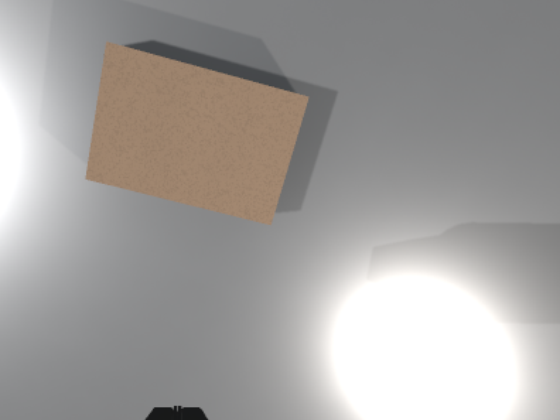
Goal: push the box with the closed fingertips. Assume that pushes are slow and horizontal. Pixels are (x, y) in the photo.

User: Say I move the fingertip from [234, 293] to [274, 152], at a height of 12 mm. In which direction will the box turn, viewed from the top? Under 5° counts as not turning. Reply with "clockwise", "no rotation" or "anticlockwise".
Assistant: anticlockwise
